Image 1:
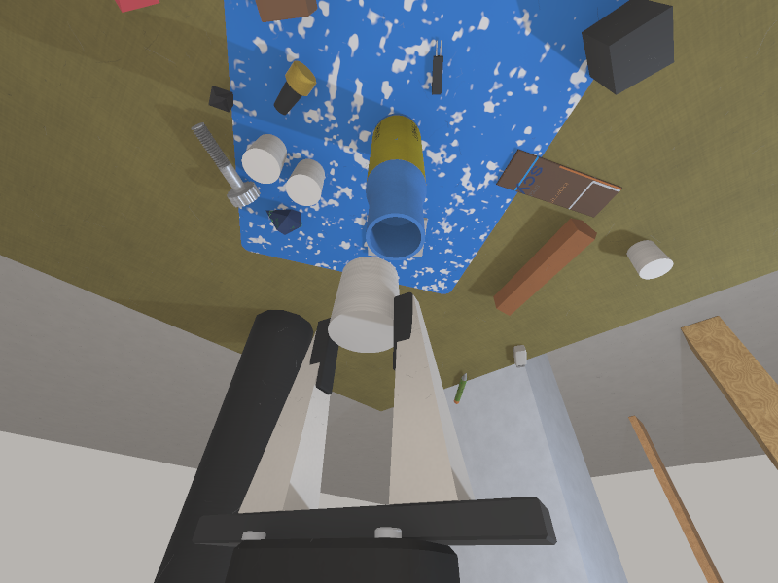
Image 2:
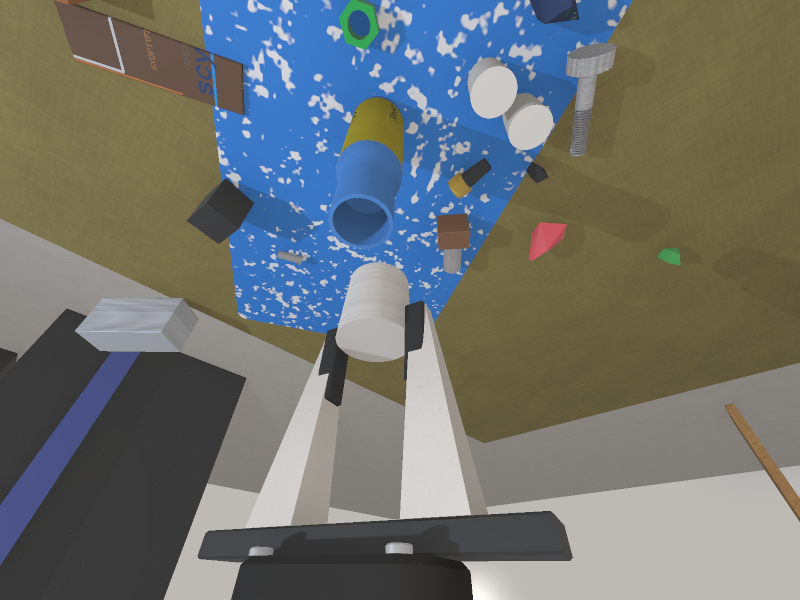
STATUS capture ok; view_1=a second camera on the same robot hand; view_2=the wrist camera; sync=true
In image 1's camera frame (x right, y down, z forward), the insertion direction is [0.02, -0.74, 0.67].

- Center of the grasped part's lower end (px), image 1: (370, 277)
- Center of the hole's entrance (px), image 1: (395, 238)
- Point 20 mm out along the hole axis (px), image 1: (395, 266)
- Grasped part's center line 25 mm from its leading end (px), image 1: (365, 327)
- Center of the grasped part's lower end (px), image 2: (379, 284)
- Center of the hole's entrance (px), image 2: (360, 223)
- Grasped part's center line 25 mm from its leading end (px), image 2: (374, 335)
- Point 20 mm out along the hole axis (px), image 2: (355, 251)
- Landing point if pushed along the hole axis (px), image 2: (383, 234)
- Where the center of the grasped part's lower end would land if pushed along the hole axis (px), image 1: (374, 228)

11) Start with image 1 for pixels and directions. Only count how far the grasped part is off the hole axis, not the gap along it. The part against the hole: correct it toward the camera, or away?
away
